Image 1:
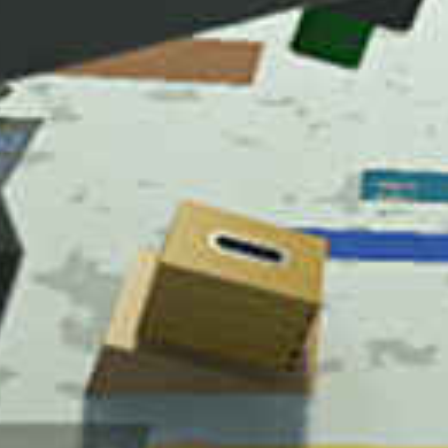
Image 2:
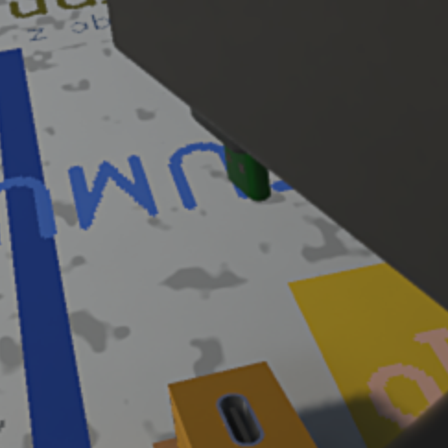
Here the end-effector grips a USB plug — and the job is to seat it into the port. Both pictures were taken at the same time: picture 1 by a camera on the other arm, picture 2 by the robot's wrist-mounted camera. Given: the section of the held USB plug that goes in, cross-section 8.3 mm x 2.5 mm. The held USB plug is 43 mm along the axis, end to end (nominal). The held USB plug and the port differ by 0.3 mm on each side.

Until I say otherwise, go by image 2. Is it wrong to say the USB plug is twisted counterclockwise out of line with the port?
No

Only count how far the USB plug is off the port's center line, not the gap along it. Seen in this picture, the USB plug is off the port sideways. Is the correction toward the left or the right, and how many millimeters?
Toward the left, 4.4 mm
